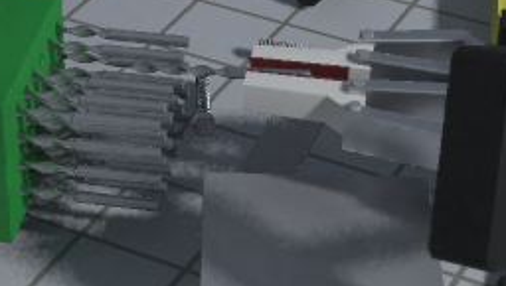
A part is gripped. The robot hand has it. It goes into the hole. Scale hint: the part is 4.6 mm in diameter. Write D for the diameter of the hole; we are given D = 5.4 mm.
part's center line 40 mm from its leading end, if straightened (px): x=238, y=77

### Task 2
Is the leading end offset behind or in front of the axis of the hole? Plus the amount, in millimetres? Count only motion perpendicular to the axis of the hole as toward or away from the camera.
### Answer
Hard to tell from this view: somewhere between 5.0 mm in front and 9.0 mm behind. A closer look or another angle would help.
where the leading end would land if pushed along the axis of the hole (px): x=44, y=57
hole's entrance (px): x=41, y=60
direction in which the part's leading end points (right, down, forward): [-0.93, -0.09, 0.37]
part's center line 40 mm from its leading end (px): x=232, y=72

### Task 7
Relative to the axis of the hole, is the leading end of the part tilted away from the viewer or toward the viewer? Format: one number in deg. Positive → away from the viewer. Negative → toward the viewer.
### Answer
14

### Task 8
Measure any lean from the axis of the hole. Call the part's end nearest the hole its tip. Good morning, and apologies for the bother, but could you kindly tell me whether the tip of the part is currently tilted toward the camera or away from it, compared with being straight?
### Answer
Away

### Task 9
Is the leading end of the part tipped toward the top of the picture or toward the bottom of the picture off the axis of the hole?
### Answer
down

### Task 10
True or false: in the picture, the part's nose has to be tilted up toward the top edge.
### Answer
True
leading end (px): x=134, y=66
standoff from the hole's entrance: 35.1 mm
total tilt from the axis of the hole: 14 degrees
